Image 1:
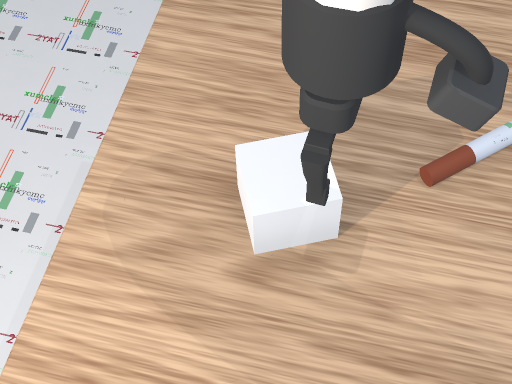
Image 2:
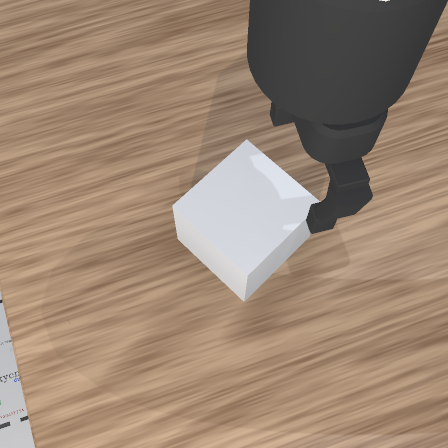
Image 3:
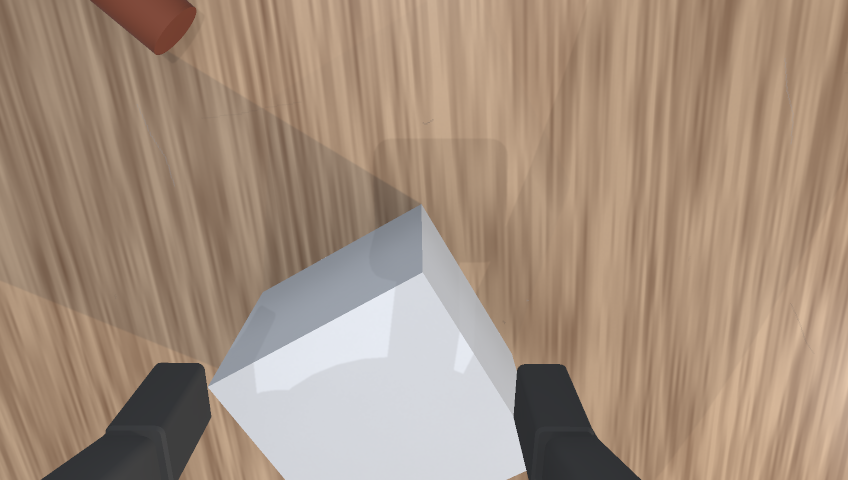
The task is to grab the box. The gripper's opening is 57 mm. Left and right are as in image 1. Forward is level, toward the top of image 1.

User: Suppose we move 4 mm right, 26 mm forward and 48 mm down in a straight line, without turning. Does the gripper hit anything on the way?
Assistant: Yes
